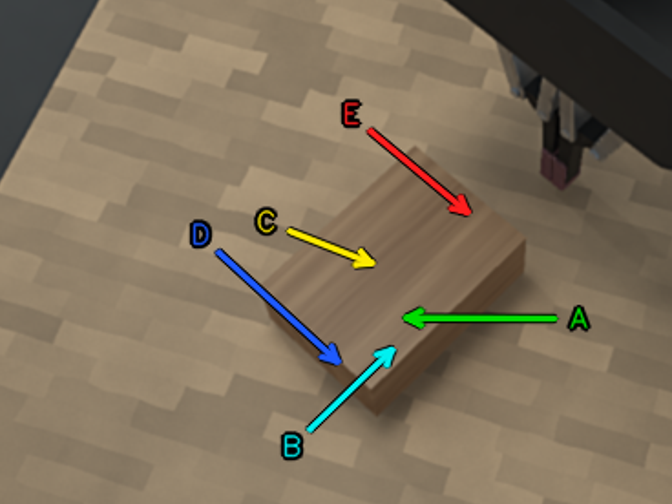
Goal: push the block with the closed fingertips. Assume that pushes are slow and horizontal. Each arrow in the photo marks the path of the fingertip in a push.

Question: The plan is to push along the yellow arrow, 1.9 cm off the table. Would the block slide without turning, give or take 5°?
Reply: Yes.
